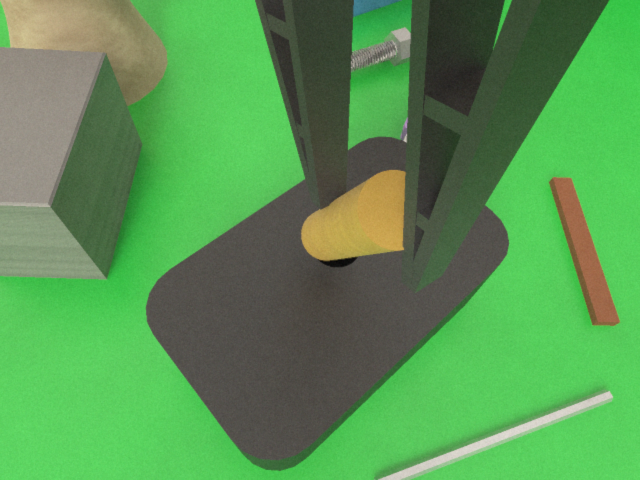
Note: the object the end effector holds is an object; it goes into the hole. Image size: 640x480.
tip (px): x=326, y=235
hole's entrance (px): x=336, y=245
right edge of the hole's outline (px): x=360, y=249
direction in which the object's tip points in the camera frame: [-0.23, 0.08, 0.97]
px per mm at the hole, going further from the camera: 3.2
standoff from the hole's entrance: 9 mm
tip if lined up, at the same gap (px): x=339, y=227
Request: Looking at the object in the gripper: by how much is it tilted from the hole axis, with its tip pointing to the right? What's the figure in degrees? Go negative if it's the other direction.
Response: -13.8
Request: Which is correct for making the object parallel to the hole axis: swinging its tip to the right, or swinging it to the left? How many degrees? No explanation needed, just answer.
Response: right, 13.8°
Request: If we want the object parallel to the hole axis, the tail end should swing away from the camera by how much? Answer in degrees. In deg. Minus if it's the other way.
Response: 23.7
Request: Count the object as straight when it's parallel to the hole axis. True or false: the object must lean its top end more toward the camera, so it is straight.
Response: False
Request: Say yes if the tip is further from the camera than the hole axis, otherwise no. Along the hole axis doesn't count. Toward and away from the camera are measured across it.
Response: no
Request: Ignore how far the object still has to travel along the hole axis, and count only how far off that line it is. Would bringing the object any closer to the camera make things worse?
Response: Yes
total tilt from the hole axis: 27.2°
